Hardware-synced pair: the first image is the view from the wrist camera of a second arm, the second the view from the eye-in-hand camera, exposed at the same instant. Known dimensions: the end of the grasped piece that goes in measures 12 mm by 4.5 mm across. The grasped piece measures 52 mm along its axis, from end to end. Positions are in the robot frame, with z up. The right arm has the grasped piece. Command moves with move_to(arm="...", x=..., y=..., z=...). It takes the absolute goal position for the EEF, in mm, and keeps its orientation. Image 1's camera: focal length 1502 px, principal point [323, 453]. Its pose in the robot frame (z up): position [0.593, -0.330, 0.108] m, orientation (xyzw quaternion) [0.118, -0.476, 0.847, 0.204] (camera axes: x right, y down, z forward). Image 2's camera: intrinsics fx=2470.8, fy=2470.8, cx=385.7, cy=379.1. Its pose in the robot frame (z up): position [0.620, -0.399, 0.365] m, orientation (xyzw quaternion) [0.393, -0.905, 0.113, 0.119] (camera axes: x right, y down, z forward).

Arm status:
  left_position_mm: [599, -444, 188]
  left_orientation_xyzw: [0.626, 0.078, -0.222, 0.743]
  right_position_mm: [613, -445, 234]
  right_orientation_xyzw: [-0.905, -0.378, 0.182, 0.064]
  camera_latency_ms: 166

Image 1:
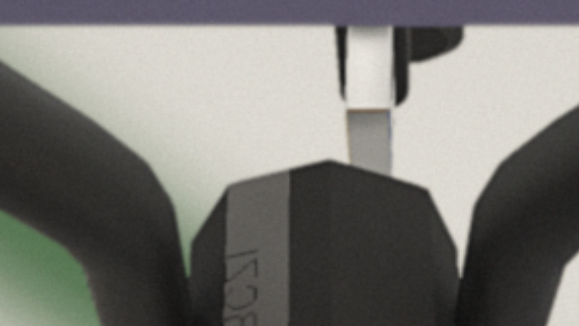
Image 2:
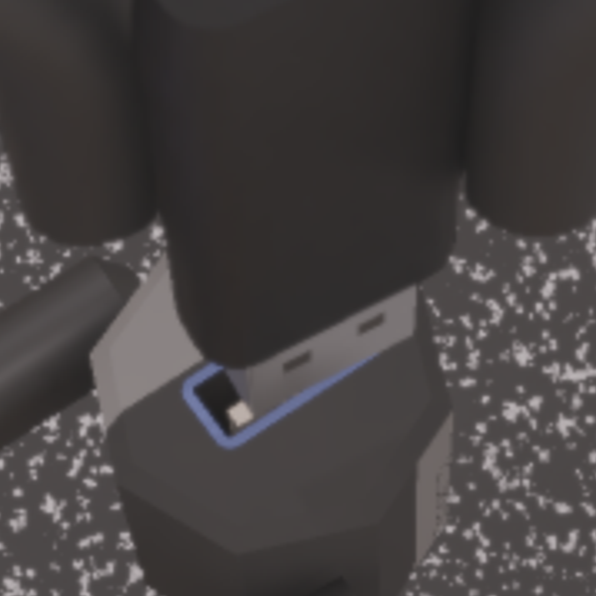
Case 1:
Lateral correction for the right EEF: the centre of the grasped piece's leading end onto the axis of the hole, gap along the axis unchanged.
move_to(arm="right", x=617, y=-446, z=232)

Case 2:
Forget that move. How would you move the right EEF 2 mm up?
move_to(arm="right", x=613, y=-445, z=236)
